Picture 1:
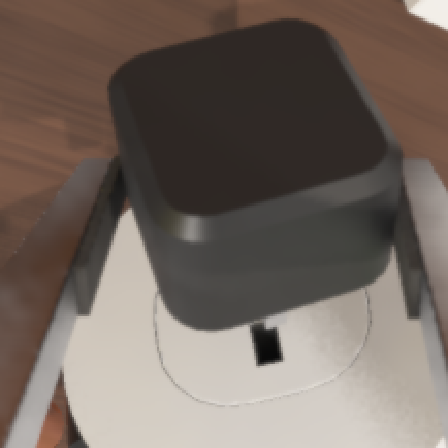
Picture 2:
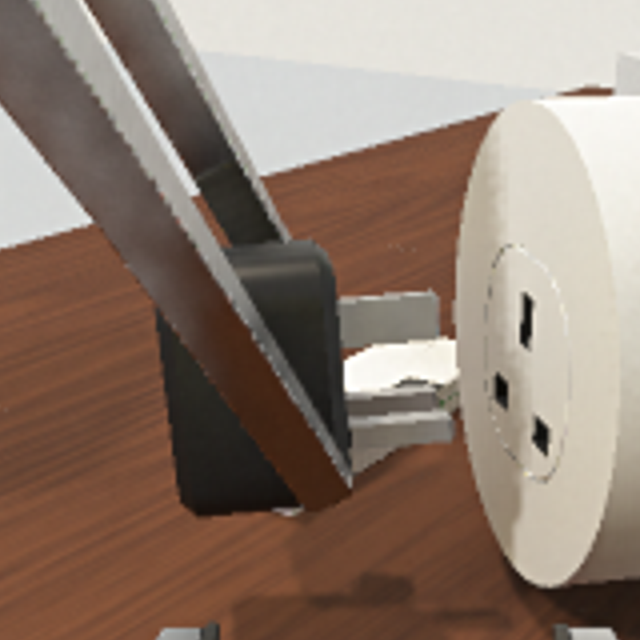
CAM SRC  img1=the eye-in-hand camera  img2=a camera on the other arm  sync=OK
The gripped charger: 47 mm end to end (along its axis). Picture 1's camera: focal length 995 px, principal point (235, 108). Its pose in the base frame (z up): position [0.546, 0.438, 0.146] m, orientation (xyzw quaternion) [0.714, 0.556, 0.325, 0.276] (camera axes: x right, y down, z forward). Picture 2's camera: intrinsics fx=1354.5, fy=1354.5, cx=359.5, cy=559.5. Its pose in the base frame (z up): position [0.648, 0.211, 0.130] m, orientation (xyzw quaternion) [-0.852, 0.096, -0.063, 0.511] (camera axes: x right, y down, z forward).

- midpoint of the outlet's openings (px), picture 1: (259, 309)
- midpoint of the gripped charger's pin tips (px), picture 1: (256, 278)
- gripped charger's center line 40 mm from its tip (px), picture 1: (250, 137)
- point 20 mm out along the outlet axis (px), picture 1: (243, 260)
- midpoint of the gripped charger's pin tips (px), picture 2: (439, 357)
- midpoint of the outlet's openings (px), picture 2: (523, 362)
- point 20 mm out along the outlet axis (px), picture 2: (414, 370)
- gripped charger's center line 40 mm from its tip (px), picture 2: (212, 379)
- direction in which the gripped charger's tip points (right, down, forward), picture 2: [0.99, -0.10, 0.04]
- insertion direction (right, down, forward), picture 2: [0.97, -0.10, 0.20]
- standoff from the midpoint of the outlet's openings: 15.1 mm
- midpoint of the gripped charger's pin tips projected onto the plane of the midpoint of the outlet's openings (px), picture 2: (521, 352)
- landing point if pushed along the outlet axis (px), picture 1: (267, 314)
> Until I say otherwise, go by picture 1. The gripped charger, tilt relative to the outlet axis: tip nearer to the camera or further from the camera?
nearer
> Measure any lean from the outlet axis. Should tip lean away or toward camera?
away
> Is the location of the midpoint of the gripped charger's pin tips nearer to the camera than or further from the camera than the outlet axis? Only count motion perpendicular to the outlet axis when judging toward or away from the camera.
nearer
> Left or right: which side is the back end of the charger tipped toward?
Right
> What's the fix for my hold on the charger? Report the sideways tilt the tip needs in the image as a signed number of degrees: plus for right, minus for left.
9°
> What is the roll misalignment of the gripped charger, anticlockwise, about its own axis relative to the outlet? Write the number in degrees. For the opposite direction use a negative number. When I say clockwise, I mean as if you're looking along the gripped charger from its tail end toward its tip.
10
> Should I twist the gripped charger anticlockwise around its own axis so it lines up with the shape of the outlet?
no
